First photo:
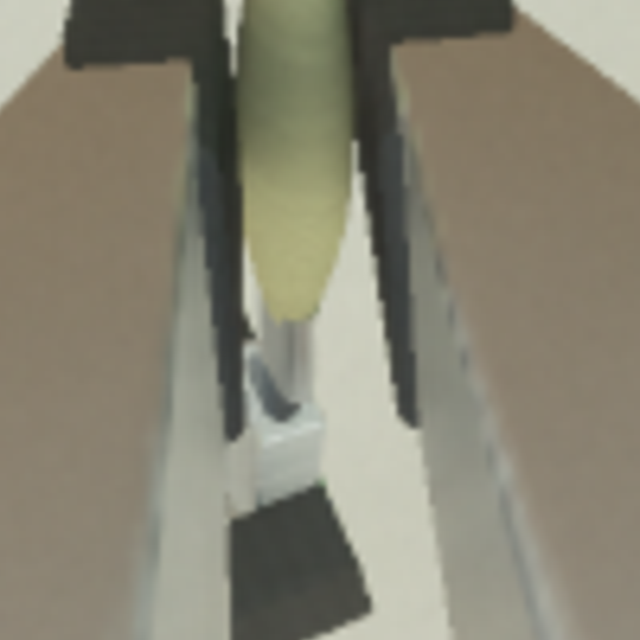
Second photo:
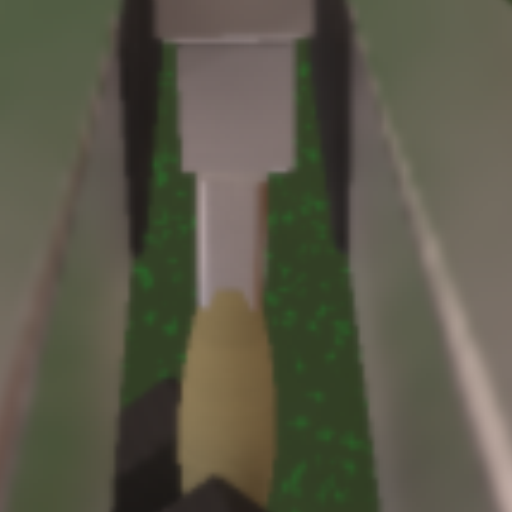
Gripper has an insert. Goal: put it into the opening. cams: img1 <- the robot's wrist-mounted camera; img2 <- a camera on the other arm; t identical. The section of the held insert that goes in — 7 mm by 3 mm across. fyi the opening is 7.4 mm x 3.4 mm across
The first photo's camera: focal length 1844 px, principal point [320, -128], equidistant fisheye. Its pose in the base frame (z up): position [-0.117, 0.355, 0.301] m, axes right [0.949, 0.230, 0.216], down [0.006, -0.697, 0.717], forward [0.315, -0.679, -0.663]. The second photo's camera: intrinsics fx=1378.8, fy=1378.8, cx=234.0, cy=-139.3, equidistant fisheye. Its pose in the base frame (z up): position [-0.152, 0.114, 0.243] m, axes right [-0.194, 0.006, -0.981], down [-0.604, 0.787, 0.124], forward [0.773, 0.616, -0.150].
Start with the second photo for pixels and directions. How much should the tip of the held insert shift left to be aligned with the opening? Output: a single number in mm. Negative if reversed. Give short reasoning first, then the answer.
Tip at [232, 173], opening at [237, 153]
Gap along the axis ≈ 3.3 mm
Pushed straight in, it lands at [232, 147]
Its miss has a component of 5.3 px left
Scale that way ≈ 10.65 px/mm
Offset = 5.3 / 10.65 = 0.5 mm
Answer: -0.5

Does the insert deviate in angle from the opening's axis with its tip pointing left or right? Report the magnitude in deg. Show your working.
Tip at [232, 173]
30 mm back along its center line: [228, 388]
If it were straight, that would be at [238, 377]
The difference has a component of 10.0 px left
At about 9.19 px/mm, that's 10.0 / 9.19 = 1.1 mm
Its rear end leans asin(1.1 / 30) = 2° that way, so its tip points right
Answer: Right, 2 degrees

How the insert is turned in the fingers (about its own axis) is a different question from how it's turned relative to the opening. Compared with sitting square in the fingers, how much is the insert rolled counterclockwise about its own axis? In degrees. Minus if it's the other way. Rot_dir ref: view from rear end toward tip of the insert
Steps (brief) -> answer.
Across its tip, its midline runs from [196, 171] to [269, 175]
Square in the fingers, that would run from [198, 180] to [266, 166]
So it's rolled about 23° counterclockwise
Answer: +23

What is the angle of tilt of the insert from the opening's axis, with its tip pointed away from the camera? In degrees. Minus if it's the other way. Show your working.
Tip at [232, 173]
30 mm back along its center line: [228, 388]
If it were straight, that would be at [238, 377]
The difference has a component of 11.3 px towards the camera
At about 6.82 px/mm, that's 11.3 / 6.82 = 1.7 mm
Its rear end leans asin(1.7 / 30) = 3° that way, so its tip points away from the camera
Answer: +3
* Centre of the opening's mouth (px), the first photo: [272, 385]
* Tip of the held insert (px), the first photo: [286, 370]
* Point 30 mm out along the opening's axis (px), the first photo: [289, 210]
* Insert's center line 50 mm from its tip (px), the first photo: [295, 57]
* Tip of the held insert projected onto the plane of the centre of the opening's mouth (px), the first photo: [284, 387]

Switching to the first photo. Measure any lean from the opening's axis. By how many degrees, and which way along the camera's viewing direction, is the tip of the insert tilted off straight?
3° away from the camera

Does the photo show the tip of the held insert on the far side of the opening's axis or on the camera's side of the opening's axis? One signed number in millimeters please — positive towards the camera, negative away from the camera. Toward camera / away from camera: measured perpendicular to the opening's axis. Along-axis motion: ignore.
0.0
